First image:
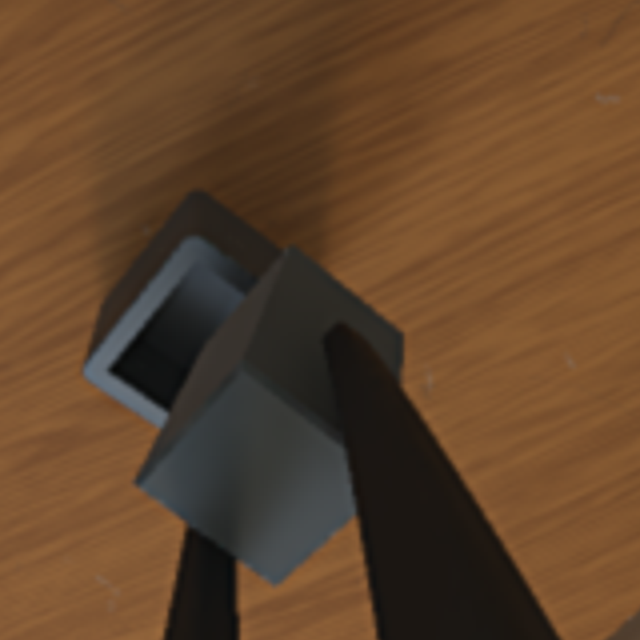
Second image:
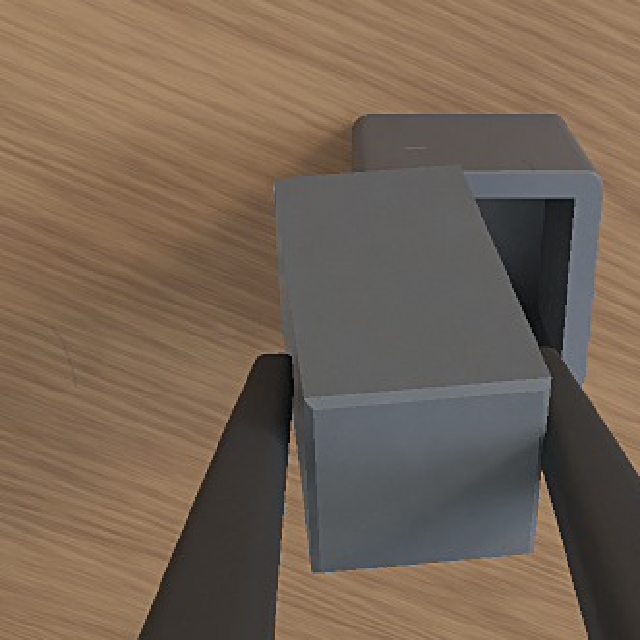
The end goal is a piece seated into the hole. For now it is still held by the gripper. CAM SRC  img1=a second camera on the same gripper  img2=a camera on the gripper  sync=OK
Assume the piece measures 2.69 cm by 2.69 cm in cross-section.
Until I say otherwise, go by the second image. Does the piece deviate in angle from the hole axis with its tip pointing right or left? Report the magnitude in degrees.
5 degrees left
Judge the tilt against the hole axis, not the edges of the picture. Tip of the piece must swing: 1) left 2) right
2
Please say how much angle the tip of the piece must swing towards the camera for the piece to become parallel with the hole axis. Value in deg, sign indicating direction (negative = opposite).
-11
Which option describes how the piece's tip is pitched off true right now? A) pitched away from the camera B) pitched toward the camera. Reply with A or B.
B
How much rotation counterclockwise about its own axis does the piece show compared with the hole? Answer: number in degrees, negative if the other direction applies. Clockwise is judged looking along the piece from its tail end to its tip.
+2
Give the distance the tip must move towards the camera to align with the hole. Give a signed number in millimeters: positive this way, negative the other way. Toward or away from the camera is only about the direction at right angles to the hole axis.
-12
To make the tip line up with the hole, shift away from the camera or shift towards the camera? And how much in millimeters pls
12 mm away
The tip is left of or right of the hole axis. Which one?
Left
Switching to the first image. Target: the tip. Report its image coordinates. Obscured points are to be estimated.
[303, 337]
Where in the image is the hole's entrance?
[210, 359]
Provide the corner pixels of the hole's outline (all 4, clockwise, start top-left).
[196, 260], [315, 348], [222, 449], [105, 371]
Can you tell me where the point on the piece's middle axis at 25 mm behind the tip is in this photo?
[286, 397]
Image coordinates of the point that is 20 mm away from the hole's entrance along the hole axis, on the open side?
[209, 408]
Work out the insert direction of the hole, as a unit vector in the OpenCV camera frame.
[0.01, -0.44, 0.90]
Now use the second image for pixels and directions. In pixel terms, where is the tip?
[366, 248]
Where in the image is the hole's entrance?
[473, 287]
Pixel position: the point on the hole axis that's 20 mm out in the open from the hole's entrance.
[487, 343]
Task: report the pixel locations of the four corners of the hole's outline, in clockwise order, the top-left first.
[380, 198], [575, 197], [560, 370], [378, 369]
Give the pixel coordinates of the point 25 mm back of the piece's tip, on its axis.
[391, 345]
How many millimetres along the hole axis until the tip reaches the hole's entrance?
6 mm
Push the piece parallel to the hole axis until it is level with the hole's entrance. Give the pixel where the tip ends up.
[365, 233]
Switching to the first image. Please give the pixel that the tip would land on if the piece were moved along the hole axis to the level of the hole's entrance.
[301, 323]
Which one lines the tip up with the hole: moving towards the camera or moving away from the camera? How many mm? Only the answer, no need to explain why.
6 mm away
